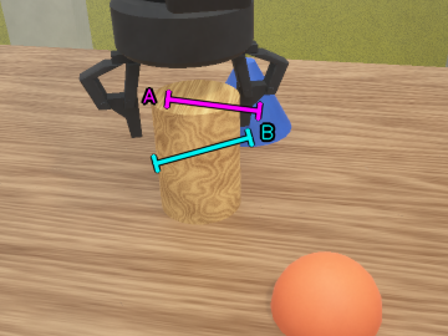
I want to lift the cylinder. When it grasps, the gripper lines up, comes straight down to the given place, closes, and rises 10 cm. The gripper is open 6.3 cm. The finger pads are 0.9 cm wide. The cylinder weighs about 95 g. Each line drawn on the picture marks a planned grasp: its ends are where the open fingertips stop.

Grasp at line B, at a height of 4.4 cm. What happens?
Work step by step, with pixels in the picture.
Open fingertips: (155, 163) and (249, 137)
Way in: clear.
The fingers overlap it by 3.1 cm from their tips.
Width at the pads: 5.1 cm
Once gripped, the pads press on it about 10° from head-on.
Weight: about 95 g
Center of mass: (198, 151), 1.1 cm horizontally from the middle of where it's gripped
The pads can hold that.
Answer: It's held firmly, and lifts cleanly.
